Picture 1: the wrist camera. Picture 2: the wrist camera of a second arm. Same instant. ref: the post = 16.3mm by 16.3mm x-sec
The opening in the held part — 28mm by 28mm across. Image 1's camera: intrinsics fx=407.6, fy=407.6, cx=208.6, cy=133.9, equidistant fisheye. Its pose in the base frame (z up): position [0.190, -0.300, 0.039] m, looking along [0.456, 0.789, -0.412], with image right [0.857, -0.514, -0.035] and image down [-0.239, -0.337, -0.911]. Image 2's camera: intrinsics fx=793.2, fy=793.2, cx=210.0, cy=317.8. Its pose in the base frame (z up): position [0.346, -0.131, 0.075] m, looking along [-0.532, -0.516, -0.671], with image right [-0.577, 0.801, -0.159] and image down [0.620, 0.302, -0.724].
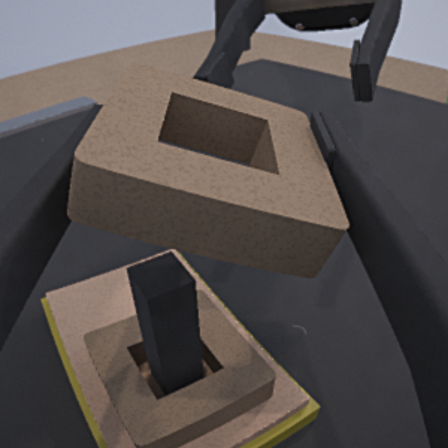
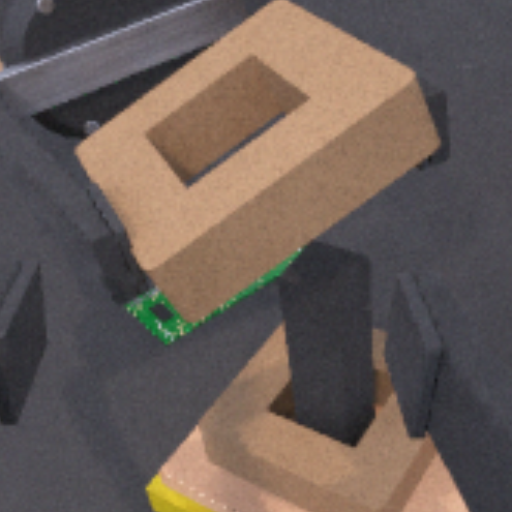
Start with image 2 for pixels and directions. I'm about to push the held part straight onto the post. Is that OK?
No. Tilt the held part's top 19° right and 4° to the far side, pivoting on its bottom. Roll it 32° counterclockwise, as seen from its top. Move the held part 13 mm right and 7 mm to the far side. Then guide it straight on.
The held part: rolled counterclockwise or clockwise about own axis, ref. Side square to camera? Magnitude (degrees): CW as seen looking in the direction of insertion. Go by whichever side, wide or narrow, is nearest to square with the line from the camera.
Counterclockwise, 7°
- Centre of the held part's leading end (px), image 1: [202, 179]
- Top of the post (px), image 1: [159, 274]
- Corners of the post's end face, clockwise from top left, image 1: [126, 267], [171, 250], [195, 280], [146, 300]
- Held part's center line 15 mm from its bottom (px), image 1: [219, 131]
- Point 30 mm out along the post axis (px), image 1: [148, 192]
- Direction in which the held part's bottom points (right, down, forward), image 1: [-0.29, 0.84, 0.46]
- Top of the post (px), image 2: [323, 266]
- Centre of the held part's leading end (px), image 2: [255, 174]
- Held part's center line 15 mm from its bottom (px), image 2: [222, 119]
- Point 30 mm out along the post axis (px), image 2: [314, 160]
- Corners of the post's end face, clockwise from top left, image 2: [311, 239], [369, 256], [336, 297], [277, 277]
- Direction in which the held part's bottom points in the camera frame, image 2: [0.47, 0.60, 0.64]
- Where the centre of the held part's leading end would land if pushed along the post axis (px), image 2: [272, 292]
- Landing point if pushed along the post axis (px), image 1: [207, 270]
